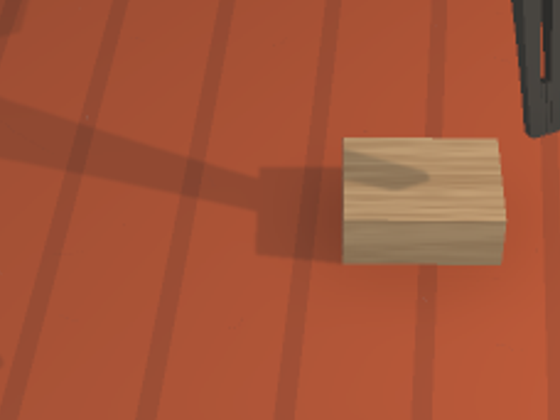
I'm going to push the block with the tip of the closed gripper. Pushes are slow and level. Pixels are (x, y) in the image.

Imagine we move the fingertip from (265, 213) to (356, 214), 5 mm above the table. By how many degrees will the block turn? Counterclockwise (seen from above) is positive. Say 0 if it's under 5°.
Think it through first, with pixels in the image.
In the image, it goes mostly right.
The center of mass is at (421, 200). Projected to the push's height, it's at (420, 214).
The push's line passes through the center of mass.
Pushing right, through the center of mass, slides it with almost no turn.
Answer: 0
